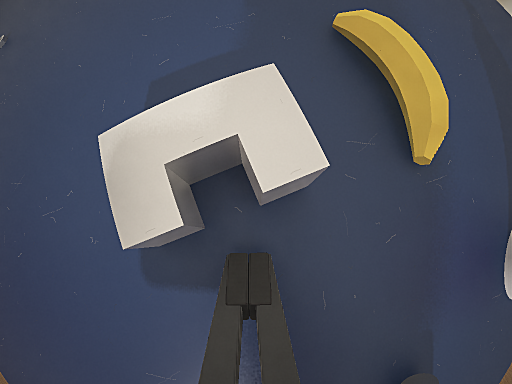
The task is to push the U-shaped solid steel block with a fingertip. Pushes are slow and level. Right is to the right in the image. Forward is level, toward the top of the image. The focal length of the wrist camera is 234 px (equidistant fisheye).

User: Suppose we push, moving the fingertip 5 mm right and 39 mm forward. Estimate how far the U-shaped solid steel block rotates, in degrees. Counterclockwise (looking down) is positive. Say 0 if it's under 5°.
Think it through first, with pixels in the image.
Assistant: The push goes from [249, 263] to [260, 176].
In the image, it goes mostly up.
The center of mass is at [206, 155]. Projected to the push's height, it's at [210, 163].
The push's line passes right of the center of mass.
Pushing up, right of the center of mass, turns it counterclockwise.
Answer: 18
